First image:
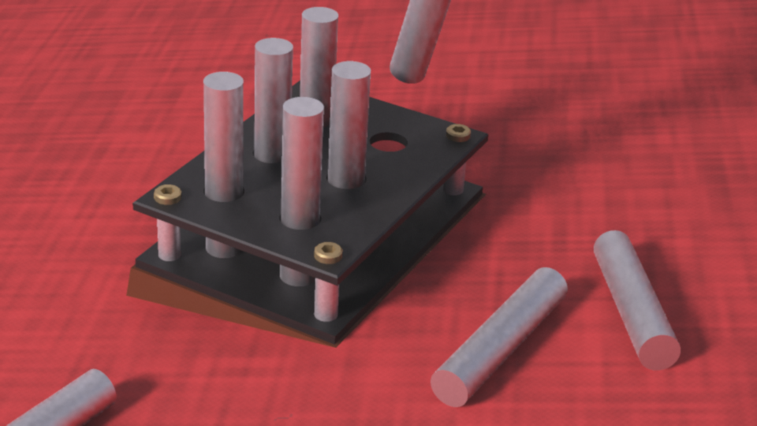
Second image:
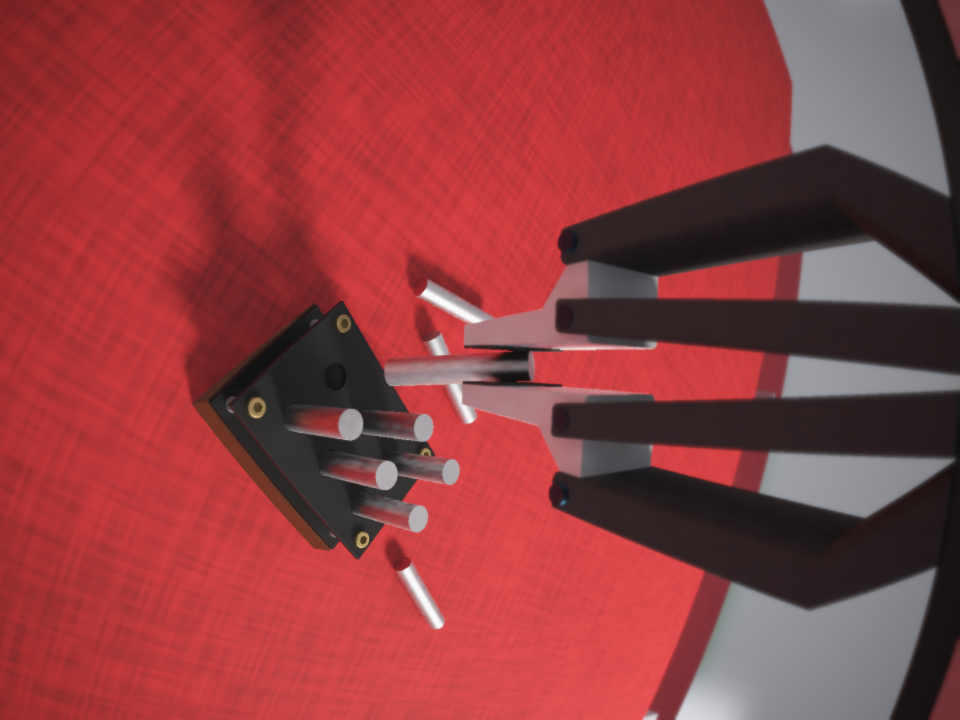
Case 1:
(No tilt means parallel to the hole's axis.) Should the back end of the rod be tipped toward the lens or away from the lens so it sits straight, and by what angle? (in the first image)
Away from the lens, 17°

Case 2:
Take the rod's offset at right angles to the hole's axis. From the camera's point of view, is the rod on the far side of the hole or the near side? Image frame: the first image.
The near side

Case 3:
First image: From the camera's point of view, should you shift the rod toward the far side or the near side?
The far side

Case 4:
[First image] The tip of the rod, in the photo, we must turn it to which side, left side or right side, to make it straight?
right

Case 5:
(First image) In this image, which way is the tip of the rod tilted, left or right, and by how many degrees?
Left, 10 degrees

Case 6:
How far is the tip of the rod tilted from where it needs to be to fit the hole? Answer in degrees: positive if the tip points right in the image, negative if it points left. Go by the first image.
-10°

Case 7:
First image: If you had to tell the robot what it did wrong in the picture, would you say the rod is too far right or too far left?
I'd say it's too far right.
